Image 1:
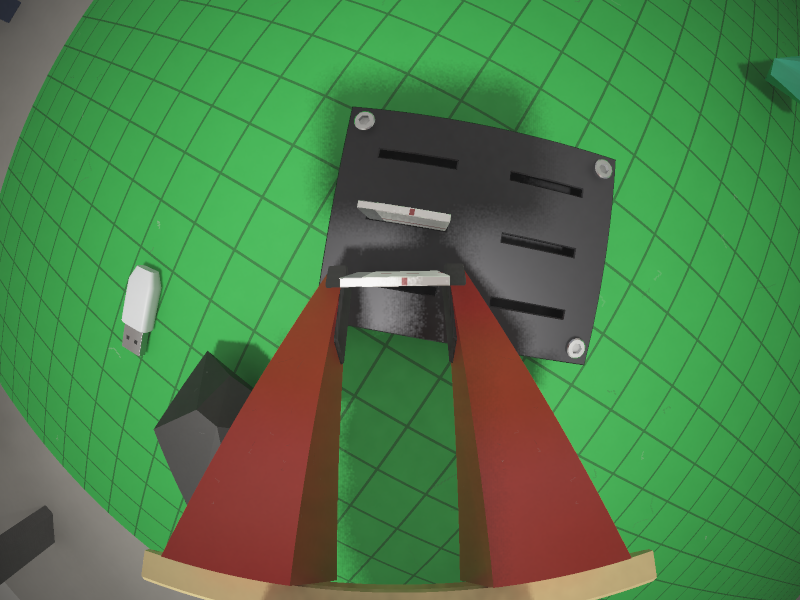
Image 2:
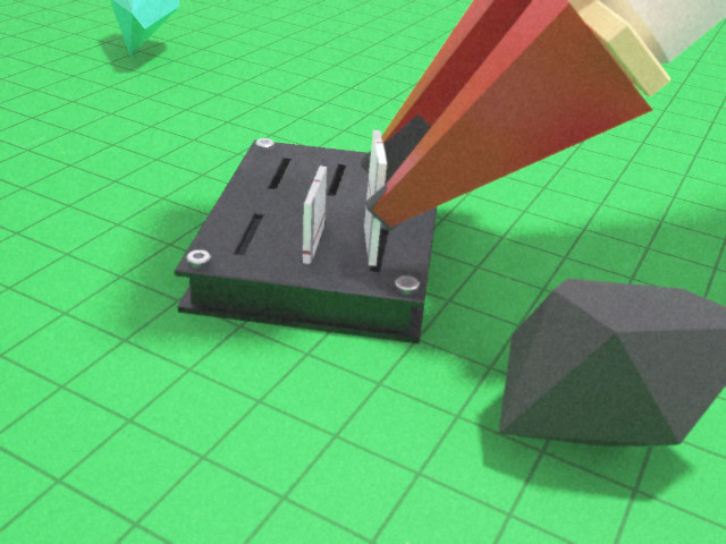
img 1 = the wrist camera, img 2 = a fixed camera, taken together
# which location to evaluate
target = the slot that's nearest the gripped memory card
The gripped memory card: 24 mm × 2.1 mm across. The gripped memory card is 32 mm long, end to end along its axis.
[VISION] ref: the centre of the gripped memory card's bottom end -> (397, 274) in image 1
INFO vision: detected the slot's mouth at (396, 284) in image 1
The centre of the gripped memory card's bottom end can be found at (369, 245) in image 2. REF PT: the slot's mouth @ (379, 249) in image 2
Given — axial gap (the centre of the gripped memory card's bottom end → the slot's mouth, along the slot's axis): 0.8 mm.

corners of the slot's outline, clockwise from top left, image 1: (357, 273), (436, 287), (434, 295), (356, 282)
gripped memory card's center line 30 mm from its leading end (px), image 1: (394, 280)
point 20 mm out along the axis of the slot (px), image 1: (390, 288)
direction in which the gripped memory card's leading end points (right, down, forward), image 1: [0.01, -0.11, 0.99]
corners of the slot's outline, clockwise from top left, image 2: (380, 228), (388, 229), (379, 271), (370, 270)
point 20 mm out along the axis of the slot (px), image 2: (384, 189)
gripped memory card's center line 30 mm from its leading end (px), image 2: (378, 152)
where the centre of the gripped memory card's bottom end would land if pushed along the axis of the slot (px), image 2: (369, 247)
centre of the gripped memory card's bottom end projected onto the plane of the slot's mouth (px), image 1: (397, 274)

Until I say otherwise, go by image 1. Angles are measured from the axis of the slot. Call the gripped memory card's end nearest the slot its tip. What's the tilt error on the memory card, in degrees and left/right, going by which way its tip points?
3° left

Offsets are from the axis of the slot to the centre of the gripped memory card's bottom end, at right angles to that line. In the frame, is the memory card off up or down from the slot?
up

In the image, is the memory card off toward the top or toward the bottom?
Top

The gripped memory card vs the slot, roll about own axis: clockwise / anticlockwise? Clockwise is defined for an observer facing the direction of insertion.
anticlockwise

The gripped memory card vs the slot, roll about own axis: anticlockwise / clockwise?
anticlockwise

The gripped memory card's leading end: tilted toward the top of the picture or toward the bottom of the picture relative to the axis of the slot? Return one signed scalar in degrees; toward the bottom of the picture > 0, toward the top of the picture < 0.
-1

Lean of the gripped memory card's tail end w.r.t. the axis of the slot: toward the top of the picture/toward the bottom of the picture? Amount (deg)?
down, 1 deg

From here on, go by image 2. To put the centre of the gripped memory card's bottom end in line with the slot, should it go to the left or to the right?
right

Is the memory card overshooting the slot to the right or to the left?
left

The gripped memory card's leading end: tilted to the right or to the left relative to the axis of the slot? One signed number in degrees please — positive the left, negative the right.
1

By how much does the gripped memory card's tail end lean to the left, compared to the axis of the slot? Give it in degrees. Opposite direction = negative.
-1
